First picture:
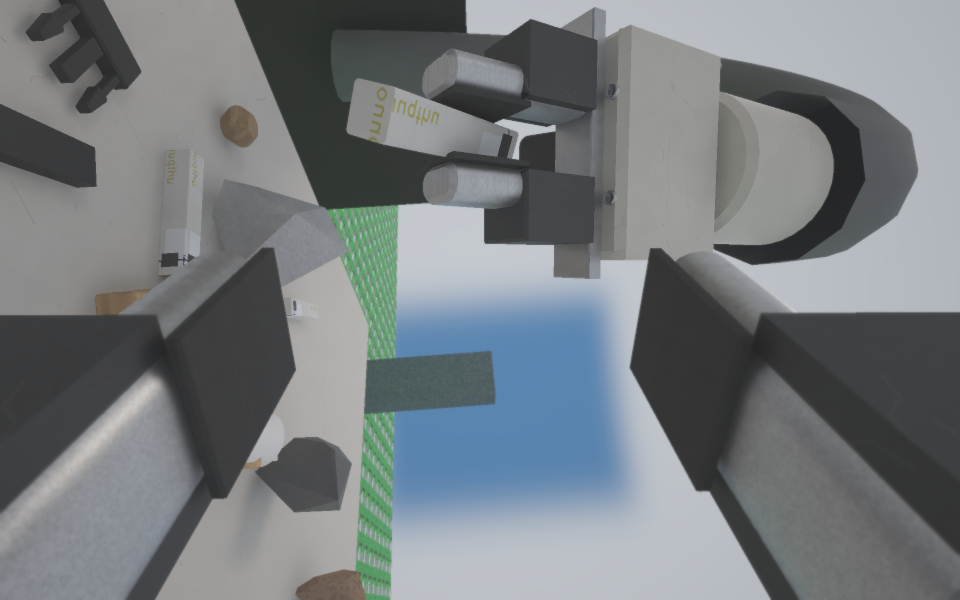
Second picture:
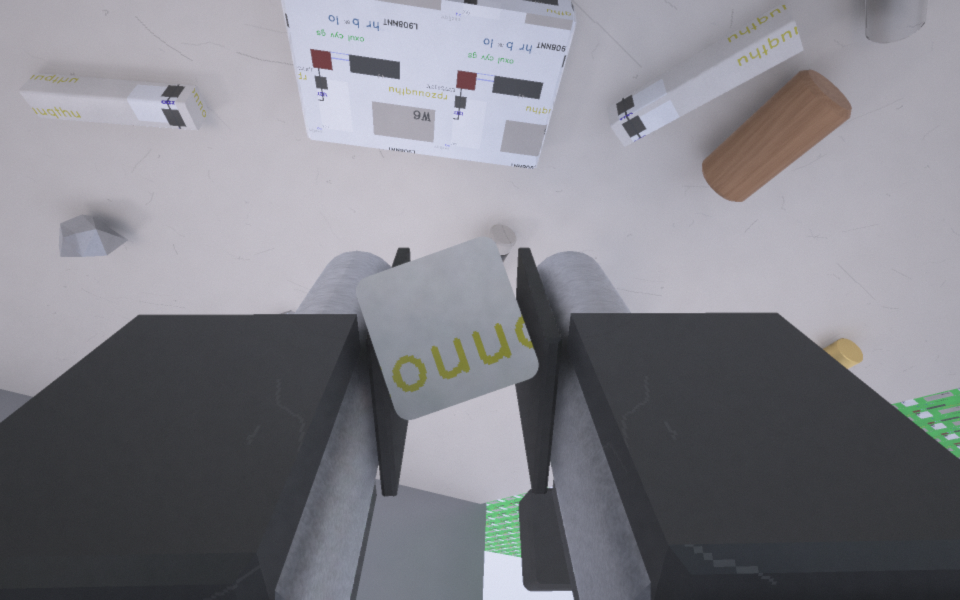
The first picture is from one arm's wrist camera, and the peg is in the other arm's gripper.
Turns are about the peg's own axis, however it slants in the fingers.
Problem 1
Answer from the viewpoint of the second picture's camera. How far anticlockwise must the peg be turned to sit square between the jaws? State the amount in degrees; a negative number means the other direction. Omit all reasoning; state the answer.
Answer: -19
